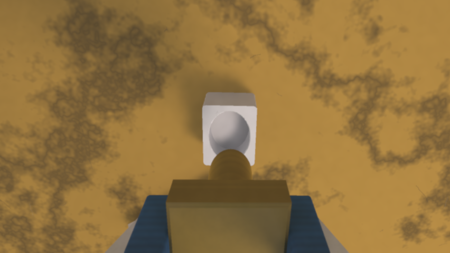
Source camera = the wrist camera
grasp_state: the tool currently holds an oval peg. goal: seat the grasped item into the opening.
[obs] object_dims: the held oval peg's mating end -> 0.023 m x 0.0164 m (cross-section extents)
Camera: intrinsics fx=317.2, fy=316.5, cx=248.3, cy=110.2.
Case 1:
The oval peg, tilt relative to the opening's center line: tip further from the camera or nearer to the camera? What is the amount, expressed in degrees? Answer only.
0°
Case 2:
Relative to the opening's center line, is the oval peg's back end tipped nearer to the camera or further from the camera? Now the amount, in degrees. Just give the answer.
0°
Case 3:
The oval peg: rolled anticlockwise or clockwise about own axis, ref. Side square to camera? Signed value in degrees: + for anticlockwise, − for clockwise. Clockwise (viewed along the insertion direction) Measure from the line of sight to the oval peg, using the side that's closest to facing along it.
0
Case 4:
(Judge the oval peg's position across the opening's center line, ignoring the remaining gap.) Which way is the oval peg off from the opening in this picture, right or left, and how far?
Right, 1 mm
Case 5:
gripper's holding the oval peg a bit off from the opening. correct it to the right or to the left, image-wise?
to the left
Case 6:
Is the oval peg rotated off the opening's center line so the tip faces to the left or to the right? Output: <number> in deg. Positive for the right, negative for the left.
0
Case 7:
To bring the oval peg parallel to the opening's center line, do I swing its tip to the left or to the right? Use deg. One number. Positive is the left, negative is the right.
0
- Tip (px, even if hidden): (230, 174)
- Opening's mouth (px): (229, 136)
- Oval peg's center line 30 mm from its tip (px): (229, 231)
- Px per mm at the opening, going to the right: 2.1
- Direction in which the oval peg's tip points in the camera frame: [-0.04, -0.37, 0.93]
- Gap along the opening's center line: 32 mm
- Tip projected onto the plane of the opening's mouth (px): (231, 136)
